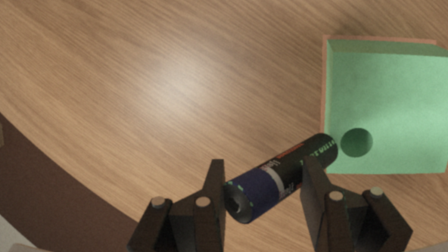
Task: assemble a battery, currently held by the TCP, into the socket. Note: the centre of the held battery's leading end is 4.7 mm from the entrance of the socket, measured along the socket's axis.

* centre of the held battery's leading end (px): [323, 148]
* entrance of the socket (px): [356, 143]
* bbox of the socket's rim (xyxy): [340, 127, 373, 157]
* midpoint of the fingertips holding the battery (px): [263, 179]
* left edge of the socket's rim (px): [340, 146]
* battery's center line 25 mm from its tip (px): [297, 166]
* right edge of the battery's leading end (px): [338, 148]
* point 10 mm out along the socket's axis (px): [359, 152]
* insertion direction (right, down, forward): [0.21, -0.36, 0.91]
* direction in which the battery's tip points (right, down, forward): [0.70, -0.22, 0.69]
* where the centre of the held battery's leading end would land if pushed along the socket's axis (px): [323, 144]
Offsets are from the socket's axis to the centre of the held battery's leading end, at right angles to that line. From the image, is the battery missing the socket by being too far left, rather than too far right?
Yes
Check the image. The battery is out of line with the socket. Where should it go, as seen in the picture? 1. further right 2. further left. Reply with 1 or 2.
1
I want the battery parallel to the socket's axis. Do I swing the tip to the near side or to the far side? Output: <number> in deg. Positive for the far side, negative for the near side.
-13
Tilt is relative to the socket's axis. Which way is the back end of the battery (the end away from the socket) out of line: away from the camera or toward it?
Toward it
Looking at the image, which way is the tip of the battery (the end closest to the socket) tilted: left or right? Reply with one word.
right
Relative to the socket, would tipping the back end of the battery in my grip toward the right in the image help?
Yes
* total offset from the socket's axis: 18.8 mm
